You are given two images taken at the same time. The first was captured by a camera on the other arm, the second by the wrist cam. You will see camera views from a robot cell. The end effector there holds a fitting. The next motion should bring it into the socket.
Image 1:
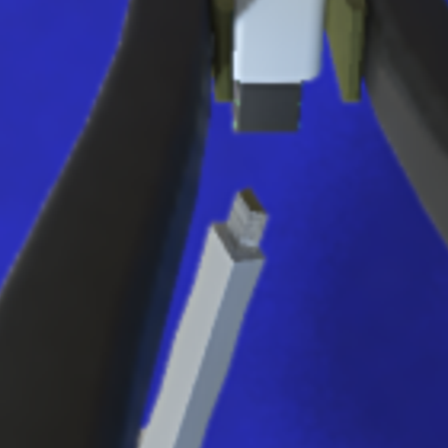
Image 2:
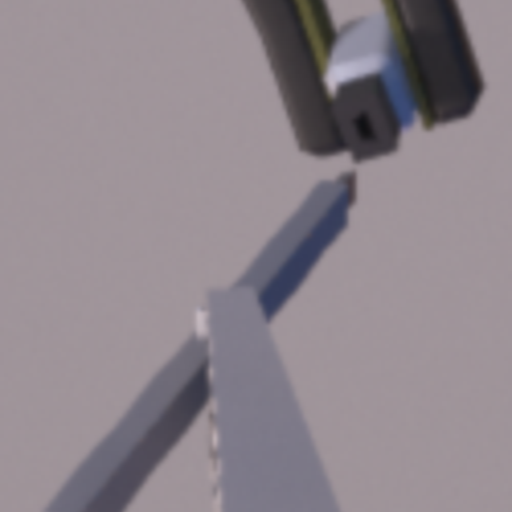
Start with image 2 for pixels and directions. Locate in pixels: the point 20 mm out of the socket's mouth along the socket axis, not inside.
[348, 206]
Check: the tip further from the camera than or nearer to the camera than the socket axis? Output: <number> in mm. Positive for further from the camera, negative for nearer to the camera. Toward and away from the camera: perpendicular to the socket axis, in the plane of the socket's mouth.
0.3
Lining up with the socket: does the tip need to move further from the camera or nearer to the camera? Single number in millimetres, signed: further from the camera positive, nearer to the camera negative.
-0.3
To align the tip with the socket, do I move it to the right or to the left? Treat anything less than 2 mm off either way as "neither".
neither
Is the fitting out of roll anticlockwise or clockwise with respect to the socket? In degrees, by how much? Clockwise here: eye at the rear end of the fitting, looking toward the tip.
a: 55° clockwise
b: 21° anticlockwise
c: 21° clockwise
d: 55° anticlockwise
c
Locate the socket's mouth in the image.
[364, 128]
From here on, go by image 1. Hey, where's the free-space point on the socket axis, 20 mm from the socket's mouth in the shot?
[253, 241]
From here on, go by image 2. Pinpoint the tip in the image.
[349, 183]
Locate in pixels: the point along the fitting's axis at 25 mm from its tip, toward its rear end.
[271, 279]
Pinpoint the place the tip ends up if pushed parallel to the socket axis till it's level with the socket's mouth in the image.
[360, 130]
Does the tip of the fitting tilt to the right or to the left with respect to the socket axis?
Right
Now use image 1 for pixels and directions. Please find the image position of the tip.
[251, 200]
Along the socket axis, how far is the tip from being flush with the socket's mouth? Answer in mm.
14.1 mm
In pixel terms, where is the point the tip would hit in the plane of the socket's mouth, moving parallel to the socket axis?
[257, 98]
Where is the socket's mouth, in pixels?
[263, 99]
